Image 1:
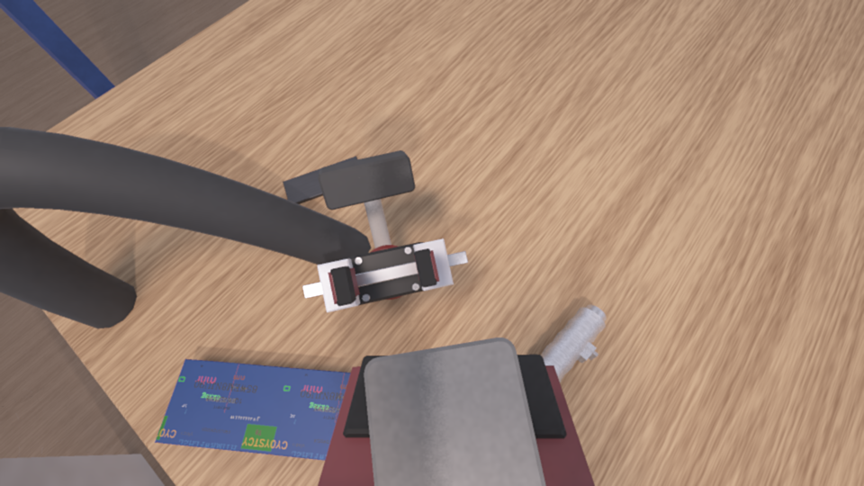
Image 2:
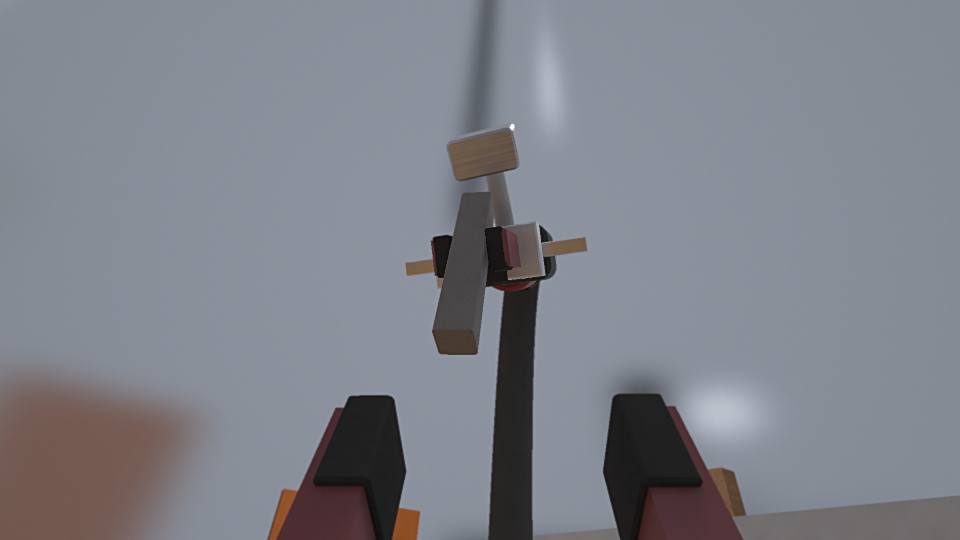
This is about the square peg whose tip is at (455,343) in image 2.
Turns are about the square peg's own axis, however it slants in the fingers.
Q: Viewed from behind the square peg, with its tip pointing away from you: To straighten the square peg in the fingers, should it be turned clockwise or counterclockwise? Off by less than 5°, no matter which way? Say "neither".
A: Clockwise

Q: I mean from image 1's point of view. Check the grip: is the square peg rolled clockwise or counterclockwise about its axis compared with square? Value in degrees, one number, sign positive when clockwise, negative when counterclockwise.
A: -9

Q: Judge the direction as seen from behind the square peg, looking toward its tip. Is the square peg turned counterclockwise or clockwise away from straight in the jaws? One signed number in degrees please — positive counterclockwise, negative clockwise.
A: 9
